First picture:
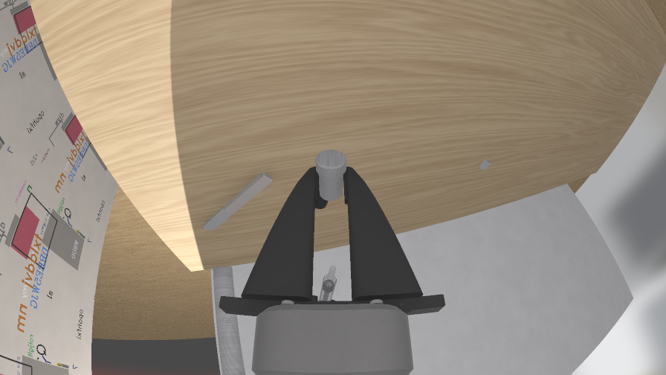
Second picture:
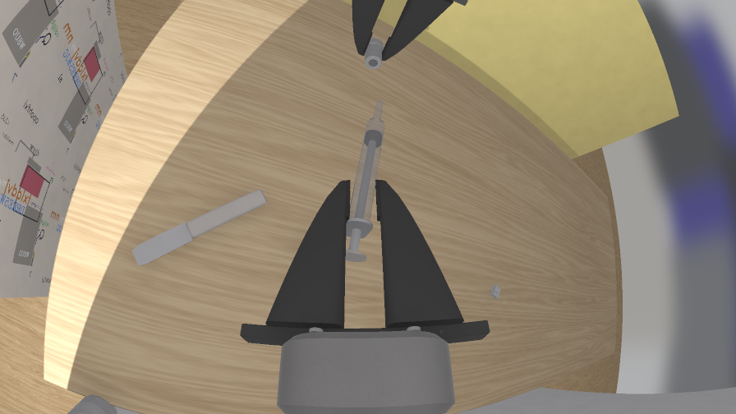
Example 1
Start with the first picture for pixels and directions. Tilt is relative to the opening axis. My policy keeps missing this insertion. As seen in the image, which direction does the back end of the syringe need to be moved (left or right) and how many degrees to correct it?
Right, 7 degrees
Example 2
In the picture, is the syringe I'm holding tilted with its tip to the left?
No
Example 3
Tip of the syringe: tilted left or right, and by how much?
Right by 7°
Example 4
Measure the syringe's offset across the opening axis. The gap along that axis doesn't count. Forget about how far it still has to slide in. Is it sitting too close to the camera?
Yes
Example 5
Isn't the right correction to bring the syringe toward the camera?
No
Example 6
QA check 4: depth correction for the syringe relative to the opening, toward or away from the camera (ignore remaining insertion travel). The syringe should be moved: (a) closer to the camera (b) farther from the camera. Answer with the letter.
b
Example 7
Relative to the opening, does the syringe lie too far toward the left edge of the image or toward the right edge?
It lies too far toward the right edge.
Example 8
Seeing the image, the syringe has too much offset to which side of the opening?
The right
